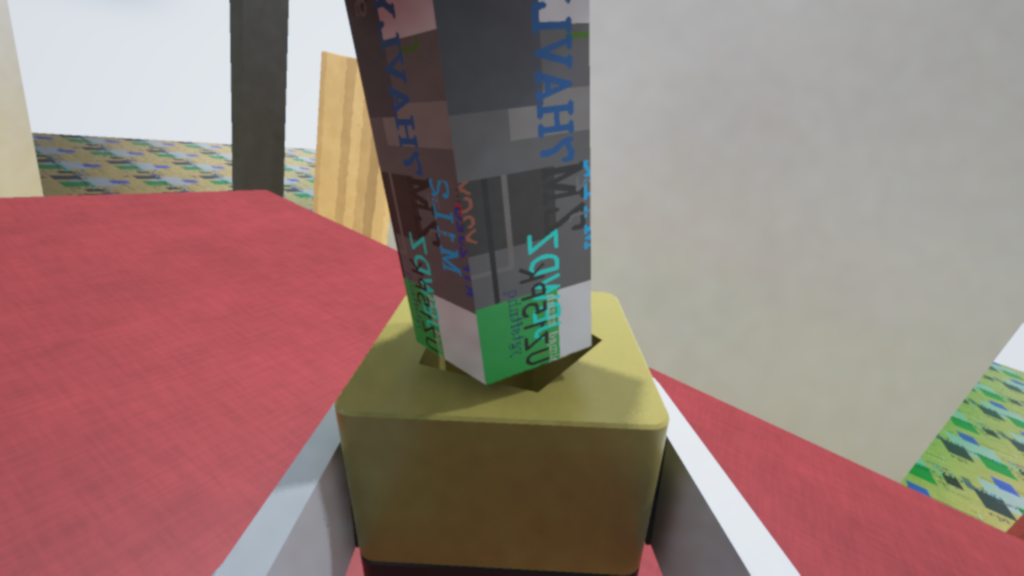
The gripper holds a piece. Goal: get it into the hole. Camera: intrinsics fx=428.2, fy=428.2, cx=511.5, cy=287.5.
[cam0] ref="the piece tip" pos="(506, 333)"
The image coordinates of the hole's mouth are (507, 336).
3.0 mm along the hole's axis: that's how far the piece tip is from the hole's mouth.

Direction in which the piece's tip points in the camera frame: [0.08, 0.90, 0.43]
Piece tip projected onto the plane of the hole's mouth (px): (506, 350)
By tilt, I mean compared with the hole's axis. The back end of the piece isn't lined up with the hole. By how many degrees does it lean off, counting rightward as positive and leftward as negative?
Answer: -6.0°
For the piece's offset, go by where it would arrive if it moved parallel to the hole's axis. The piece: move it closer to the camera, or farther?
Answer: Farther
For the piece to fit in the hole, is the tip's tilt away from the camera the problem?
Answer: Yes
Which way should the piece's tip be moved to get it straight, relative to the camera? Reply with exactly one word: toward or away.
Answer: toward
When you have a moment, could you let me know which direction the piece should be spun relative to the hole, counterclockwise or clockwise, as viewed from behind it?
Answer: Counterclockwise
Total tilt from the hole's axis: 6.5°
